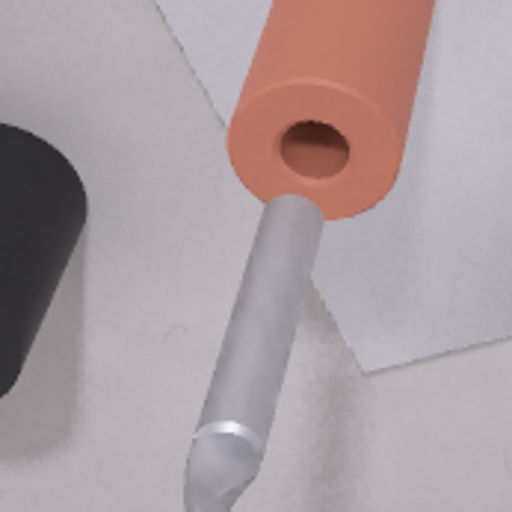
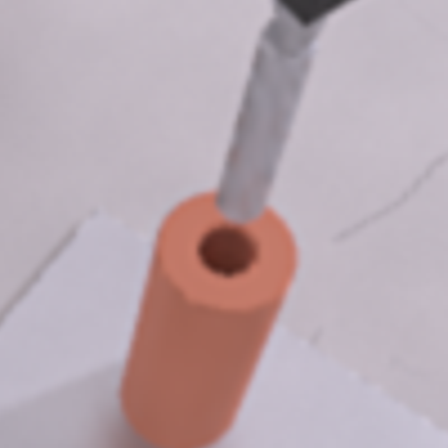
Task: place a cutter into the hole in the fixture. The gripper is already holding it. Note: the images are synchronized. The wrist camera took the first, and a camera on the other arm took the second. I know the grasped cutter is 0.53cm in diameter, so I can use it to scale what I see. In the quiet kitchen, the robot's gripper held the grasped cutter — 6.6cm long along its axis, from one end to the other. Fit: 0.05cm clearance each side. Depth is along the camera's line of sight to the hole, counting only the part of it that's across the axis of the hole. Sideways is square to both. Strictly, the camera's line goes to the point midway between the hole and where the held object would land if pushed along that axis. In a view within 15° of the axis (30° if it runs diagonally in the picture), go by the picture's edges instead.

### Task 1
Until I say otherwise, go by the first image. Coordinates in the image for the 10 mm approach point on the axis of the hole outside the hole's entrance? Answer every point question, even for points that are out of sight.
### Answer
(295, 218)

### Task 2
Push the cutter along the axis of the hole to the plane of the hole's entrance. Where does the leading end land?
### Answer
(311, 154)

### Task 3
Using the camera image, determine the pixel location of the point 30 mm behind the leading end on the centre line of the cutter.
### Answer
(225, 456)

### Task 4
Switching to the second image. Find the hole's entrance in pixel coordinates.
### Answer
(226, 249)

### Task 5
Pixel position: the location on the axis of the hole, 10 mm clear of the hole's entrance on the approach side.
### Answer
(241, 203)

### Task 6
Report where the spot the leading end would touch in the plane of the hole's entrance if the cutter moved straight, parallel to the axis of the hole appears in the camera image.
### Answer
(225, 248)

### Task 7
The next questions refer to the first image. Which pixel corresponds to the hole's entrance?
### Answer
(313, 153)

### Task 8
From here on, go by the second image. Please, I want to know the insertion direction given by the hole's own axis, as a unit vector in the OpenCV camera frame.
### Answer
[0.01, 0.48, 0.88]

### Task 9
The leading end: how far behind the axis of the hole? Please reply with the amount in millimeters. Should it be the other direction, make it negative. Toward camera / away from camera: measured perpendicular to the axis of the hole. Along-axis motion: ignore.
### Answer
0

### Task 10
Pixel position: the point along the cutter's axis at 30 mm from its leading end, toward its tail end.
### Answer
(291, 33)

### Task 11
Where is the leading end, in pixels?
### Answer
(239, 203)

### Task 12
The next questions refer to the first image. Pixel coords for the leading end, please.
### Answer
(294, 215)

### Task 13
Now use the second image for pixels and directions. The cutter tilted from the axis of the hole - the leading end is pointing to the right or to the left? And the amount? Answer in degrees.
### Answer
right, 1 degree

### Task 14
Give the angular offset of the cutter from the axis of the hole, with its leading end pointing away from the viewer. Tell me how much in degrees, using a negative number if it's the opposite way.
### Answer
0

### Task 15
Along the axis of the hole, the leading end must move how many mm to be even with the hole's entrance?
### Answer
10 mm

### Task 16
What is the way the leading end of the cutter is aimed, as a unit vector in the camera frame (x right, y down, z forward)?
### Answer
[0.02, 0.48, 0.88]

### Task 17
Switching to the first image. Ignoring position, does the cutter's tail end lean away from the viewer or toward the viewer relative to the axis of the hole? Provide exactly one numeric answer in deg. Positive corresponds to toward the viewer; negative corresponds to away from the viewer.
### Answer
-1
